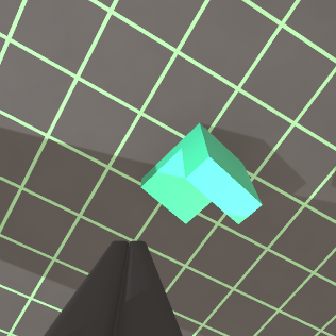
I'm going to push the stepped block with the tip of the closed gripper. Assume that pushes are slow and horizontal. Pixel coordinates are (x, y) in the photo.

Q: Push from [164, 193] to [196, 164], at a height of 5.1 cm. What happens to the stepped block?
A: It slides, and turns clockwise by about 30° (seen from above).
